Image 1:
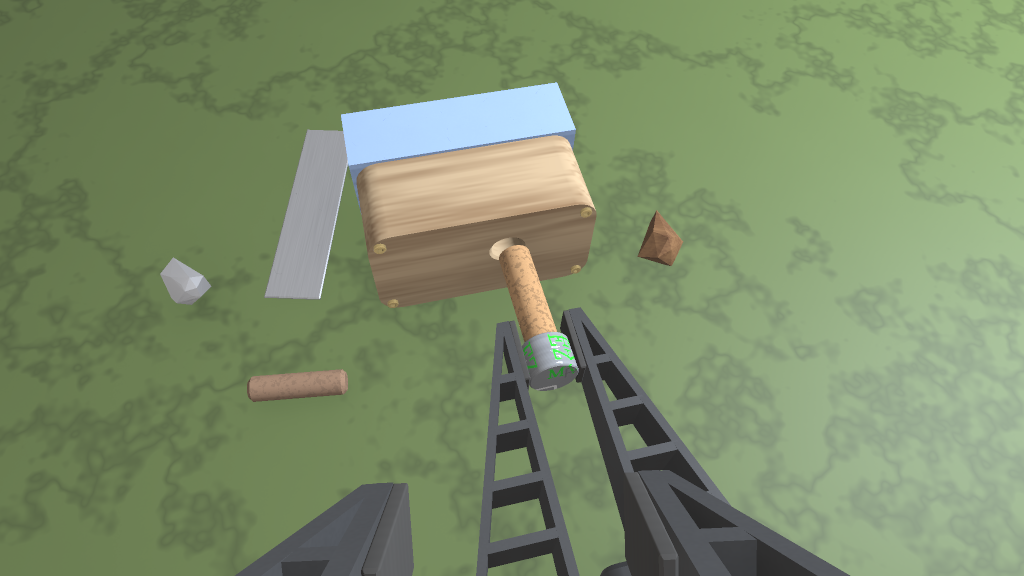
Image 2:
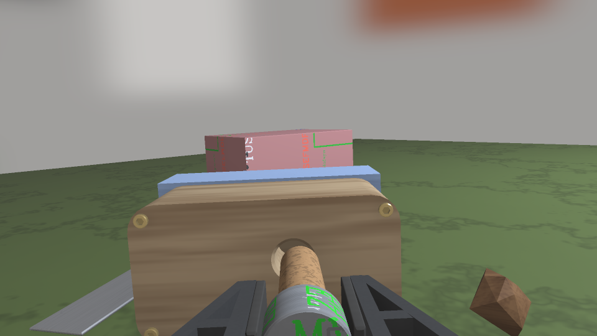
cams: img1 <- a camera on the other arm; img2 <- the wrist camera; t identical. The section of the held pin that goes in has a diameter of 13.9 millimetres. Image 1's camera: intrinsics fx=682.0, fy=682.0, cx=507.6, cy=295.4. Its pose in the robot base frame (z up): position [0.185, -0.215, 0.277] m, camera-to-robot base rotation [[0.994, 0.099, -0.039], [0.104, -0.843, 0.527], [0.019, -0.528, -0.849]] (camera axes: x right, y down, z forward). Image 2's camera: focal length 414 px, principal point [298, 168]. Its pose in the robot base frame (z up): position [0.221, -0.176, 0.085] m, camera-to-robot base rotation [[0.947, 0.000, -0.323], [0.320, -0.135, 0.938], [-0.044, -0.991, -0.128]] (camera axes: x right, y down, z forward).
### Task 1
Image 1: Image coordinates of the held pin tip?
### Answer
[514, 255]
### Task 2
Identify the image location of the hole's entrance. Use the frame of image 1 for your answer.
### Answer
[507, 249]
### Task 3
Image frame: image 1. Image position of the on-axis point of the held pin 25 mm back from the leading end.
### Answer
[529, 300]
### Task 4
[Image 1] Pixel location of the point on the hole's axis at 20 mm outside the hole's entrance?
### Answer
[518, 286]
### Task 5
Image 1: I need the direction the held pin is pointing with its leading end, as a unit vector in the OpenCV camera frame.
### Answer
[-0.24, -0.79, 0.56]
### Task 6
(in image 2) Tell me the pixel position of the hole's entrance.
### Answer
[293, 260]
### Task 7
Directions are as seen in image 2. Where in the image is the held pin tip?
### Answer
[299, 265]
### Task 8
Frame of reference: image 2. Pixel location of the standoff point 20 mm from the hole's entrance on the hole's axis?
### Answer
[293, 281]
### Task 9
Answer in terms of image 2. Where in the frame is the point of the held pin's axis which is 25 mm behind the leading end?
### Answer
[301, 290]
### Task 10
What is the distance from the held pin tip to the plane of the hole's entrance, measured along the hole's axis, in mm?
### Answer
4
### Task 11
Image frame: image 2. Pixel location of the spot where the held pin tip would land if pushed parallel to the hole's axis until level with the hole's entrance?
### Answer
[299, 261]
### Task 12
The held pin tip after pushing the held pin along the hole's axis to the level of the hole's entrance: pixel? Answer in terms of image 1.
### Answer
[512, 249]
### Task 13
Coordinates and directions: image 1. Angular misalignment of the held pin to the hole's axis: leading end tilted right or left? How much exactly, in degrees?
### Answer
1° left
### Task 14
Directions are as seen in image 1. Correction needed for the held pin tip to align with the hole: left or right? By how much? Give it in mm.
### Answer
2 mm left
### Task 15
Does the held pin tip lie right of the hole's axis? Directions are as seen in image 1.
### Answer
Yes
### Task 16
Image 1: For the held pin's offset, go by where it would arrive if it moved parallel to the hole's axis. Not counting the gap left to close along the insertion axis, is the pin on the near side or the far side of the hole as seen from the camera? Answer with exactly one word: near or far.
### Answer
far
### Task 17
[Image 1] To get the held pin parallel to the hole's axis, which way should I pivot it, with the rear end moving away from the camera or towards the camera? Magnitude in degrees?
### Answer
3° away
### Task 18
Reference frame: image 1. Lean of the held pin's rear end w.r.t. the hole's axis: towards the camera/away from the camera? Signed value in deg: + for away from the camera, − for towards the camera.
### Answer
-3
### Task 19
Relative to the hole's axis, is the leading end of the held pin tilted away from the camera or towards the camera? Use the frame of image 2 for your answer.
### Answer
Away
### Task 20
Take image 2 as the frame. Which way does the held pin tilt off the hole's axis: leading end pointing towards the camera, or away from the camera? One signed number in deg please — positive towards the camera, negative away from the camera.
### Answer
-3
